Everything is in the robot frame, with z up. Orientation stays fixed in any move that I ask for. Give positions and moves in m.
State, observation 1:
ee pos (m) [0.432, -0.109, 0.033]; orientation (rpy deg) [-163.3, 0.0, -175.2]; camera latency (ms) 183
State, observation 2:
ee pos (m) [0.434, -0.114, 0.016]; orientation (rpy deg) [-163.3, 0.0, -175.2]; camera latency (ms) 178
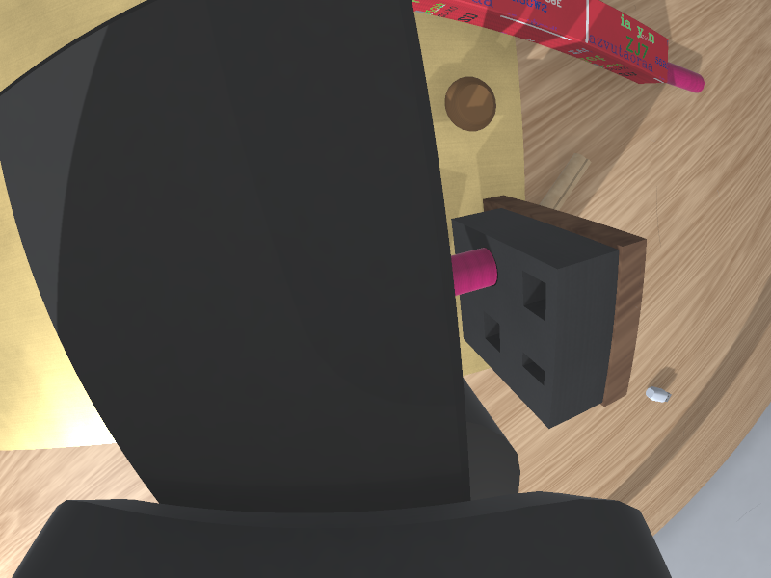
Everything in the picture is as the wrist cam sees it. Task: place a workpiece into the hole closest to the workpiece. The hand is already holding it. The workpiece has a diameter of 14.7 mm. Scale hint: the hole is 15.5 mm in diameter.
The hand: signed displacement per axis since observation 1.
[0.002, -0.005, -0.017]
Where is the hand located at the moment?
[0.434, -0.114, 0.016]
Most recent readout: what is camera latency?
178 ms
